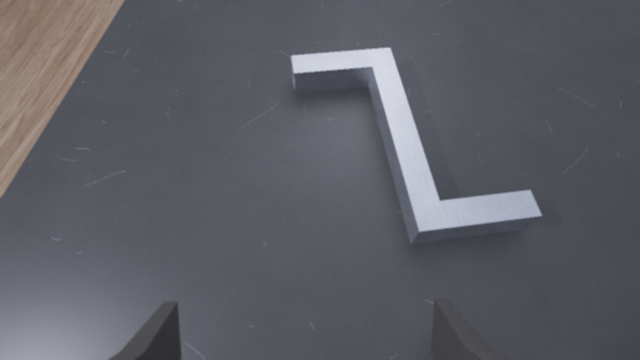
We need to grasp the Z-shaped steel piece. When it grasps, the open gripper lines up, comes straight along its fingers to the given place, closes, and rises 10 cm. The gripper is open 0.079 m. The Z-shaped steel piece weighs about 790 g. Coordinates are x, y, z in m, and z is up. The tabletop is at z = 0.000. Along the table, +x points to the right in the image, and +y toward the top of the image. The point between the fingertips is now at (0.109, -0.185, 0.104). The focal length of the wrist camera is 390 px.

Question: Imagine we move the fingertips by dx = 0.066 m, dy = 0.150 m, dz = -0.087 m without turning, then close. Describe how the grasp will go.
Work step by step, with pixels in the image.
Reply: Open fingertips: (349, 120) and (461, 120)
Their height above the table: 0.017 m
Way in: clear.
The fingers overlap it by 0.014 m from their tips.
Width at the pads: 0.019 m
Once gripped, the pads press on it about 5° from head-on.
Weight: about 790 g
Center of mass: (399, 136)
The pads can hold that.
Answer: It's held firmly, and lifts cleanly.
